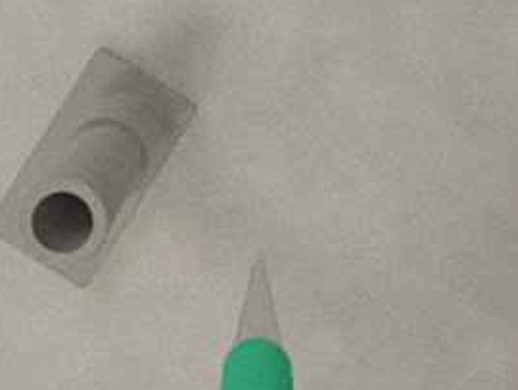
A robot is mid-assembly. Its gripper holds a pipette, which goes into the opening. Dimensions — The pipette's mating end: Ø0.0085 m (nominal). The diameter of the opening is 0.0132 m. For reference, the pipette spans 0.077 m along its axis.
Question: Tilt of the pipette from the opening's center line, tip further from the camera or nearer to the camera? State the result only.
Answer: Further

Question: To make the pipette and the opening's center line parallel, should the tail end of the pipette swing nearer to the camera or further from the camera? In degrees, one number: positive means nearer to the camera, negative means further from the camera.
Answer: -2
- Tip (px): (259, 255)
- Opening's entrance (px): (62, 222)
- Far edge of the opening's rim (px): (52, 251)
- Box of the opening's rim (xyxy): [31, 191, 93, 253]
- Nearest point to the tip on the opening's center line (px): (47, 243)
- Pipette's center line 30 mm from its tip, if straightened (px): (258, 369)
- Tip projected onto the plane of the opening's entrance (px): (259, 233)
